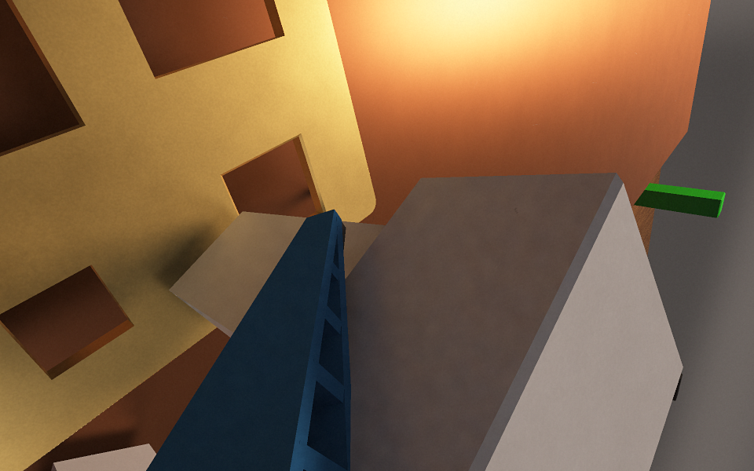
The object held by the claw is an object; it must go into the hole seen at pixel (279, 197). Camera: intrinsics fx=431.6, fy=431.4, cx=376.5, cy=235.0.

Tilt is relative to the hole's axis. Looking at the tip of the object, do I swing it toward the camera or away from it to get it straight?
Toward
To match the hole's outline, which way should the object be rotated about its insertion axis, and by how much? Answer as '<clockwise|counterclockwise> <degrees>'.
clockwise 17
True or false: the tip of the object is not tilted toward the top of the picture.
True
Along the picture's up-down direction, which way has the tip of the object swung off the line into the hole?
Downward
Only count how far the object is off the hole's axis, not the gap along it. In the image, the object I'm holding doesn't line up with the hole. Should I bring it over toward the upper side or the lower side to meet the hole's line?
upper
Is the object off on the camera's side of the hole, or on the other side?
the camera's side
